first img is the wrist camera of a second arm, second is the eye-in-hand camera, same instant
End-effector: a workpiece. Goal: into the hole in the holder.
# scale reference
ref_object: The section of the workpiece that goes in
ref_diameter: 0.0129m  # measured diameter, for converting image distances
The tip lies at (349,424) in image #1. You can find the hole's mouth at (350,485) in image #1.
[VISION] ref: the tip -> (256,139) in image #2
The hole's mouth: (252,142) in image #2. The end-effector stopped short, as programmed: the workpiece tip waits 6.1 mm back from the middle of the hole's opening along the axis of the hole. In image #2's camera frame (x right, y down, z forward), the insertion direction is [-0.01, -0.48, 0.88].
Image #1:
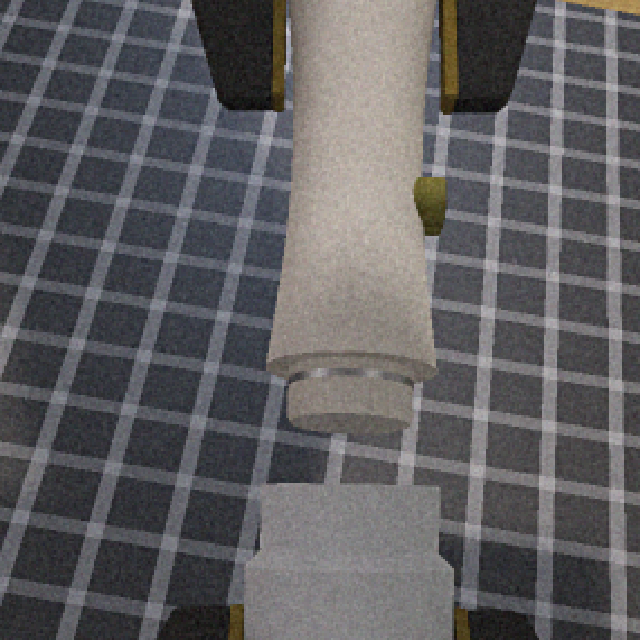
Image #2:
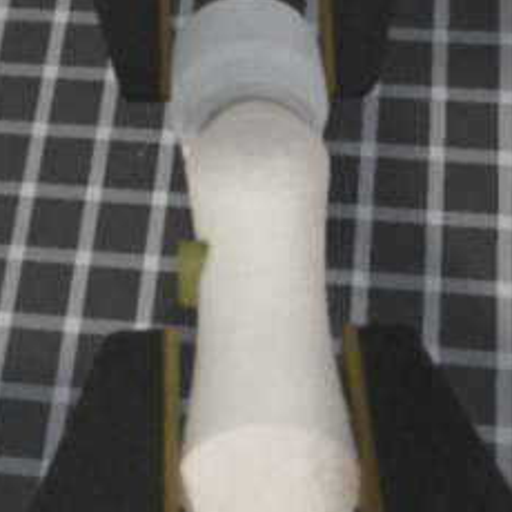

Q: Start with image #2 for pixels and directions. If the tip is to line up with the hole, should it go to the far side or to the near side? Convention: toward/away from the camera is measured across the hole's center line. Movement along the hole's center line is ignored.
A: far side
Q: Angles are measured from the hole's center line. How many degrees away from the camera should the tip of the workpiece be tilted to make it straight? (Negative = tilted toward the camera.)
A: 6.2°
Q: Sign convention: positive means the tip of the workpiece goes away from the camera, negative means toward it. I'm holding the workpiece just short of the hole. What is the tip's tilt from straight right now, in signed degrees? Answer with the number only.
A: -6.2
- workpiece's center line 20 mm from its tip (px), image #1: (355,237)
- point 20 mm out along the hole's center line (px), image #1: (352,296)
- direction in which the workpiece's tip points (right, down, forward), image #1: [-0.04, 0.97, -0.24]
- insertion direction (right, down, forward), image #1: [-0.02, 0.99, -0.14]
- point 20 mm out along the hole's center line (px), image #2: (259,234)
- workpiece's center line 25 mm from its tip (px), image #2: (261,281)
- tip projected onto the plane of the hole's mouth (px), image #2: (254,114)
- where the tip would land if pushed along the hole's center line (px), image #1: (348,484)
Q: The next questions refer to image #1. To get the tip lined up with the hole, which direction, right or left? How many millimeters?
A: 0.1 mm right
